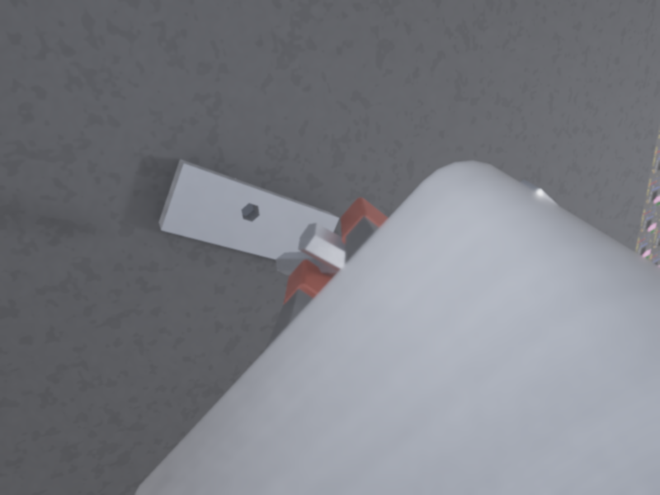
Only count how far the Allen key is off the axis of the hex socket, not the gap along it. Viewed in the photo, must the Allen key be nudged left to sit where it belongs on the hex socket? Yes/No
Yes

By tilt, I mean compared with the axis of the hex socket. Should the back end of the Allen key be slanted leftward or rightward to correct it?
It should be slanted leftward.

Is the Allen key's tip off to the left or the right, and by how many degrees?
The left, 6°

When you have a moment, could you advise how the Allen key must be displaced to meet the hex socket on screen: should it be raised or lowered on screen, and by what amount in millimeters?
Raised, 9.6 mm

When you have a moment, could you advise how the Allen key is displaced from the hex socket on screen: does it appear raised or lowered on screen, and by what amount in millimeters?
Lowered, 9.6 mm

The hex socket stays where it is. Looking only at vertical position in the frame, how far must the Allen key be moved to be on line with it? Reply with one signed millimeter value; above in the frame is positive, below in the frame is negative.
+9.6 mm

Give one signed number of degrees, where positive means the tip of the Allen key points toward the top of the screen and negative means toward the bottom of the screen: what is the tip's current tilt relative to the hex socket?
-21

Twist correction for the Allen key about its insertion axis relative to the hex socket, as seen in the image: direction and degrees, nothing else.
counterclockwise 12°
